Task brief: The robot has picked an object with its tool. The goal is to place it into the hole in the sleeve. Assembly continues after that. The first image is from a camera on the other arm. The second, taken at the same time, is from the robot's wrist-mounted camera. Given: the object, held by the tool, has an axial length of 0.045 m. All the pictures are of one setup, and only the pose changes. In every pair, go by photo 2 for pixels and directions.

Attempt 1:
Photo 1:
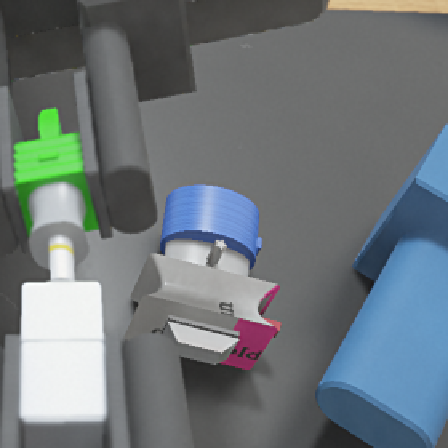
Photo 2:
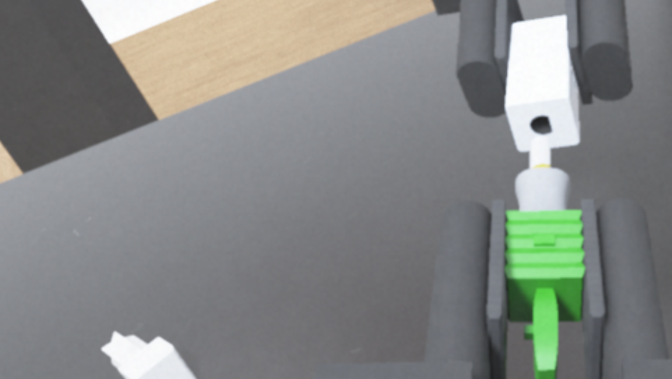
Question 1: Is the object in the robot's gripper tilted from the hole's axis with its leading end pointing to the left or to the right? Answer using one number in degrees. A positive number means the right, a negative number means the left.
-2
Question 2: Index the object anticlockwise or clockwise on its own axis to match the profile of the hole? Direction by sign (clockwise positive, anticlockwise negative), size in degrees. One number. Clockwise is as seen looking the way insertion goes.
-11
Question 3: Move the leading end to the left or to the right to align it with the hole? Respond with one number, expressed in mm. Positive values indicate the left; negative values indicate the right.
0.0
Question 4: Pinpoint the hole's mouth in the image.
[542, 125]
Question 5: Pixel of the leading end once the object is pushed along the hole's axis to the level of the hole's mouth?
[542, 125]

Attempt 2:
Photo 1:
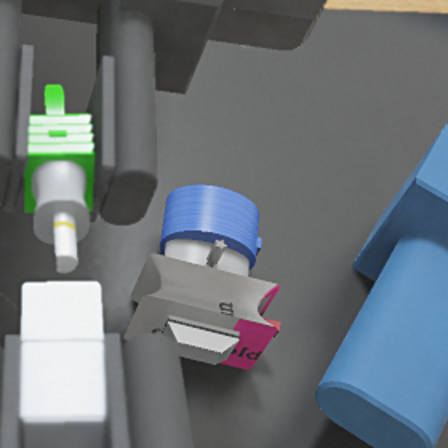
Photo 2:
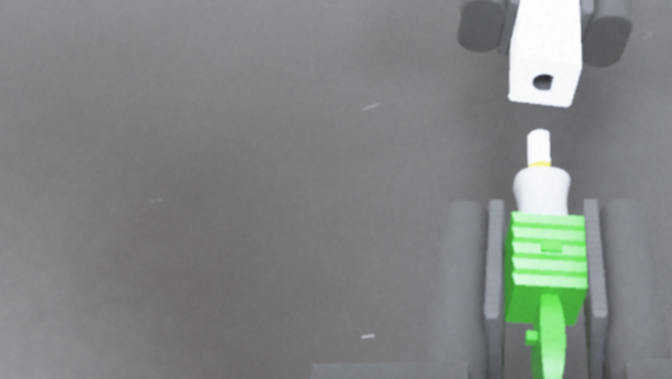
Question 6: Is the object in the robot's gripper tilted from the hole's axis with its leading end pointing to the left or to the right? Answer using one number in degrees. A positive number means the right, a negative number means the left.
-2
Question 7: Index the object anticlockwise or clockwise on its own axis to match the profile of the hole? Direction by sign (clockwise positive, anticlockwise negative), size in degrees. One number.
+1
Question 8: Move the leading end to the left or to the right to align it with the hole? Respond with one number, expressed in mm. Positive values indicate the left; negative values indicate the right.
-0.8
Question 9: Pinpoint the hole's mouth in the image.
[544, 82]
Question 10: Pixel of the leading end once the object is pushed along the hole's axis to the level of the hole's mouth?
[539, 87]

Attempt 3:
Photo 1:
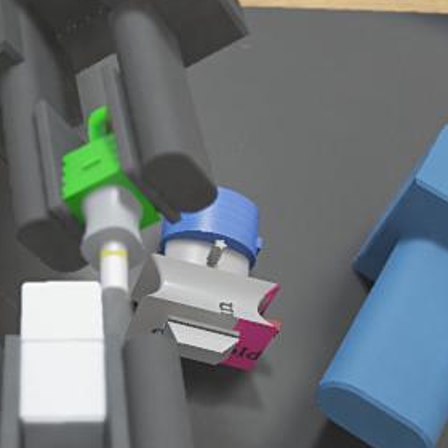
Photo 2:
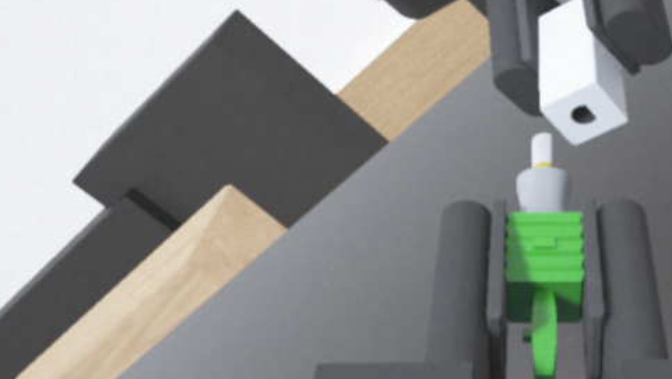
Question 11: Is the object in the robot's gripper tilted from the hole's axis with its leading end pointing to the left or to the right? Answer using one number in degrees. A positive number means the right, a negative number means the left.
+1
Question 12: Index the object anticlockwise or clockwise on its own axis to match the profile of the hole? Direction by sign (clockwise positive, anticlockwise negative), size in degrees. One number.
-33
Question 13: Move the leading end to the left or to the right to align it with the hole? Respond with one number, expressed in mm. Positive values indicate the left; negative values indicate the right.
-6.8
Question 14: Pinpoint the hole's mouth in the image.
[584, 114]
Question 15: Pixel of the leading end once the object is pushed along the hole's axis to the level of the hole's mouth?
[544, 130]

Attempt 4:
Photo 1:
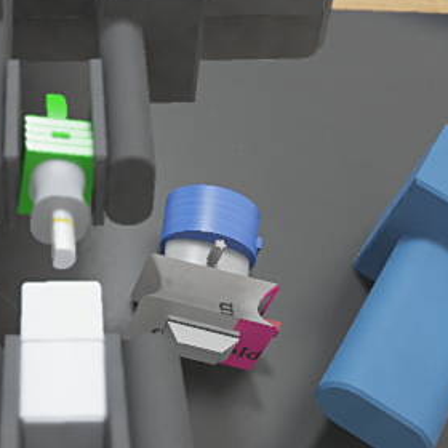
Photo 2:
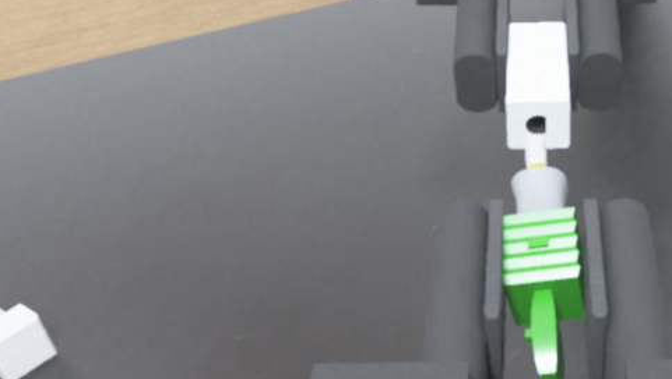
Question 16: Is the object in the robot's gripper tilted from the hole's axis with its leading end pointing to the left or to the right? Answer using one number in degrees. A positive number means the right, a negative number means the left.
-2
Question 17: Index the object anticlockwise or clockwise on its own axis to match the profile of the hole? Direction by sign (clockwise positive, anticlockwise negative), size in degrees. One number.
+8
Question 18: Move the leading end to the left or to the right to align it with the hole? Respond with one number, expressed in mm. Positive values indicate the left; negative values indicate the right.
-0.2
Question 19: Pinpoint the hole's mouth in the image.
[538, 125]
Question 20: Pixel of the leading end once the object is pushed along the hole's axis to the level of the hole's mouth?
[537, 112]
